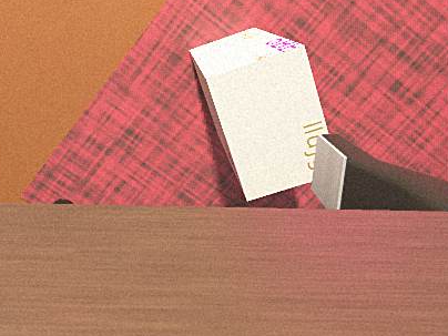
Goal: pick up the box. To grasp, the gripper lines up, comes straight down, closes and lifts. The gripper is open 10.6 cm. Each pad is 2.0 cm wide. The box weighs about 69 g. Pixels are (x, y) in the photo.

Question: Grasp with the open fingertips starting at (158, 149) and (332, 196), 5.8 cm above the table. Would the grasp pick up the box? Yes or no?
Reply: No
